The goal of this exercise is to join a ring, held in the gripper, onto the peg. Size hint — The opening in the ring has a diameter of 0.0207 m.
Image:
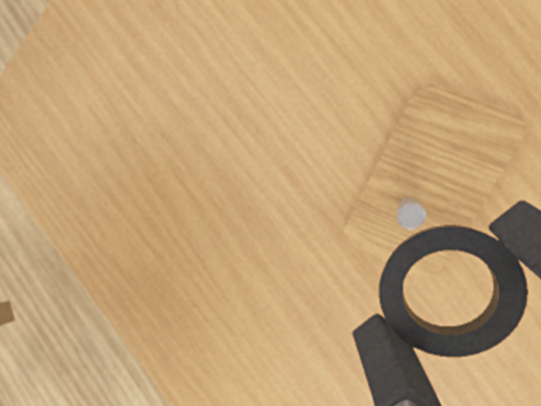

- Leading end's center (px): (446, 287)
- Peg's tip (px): (411, 216)
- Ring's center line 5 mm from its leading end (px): (447, 290)
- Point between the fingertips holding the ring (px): (445, 287)
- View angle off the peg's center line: 5°

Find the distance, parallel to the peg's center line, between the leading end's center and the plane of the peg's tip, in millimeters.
Unclear from nearly end-on: about 68 to 90 mm. A side view would help.
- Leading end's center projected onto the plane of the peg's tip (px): (428, 244)

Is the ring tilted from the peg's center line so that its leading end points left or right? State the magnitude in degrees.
Right, 2°

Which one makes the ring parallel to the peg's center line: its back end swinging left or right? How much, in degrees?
Right, 2°

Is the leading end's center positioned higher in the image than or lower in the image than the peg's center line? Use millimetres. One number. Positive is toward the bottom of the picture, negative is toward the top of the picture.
+11

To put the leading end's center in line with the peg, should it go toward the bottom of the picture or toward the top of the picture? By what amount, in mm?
Up, 11 mm
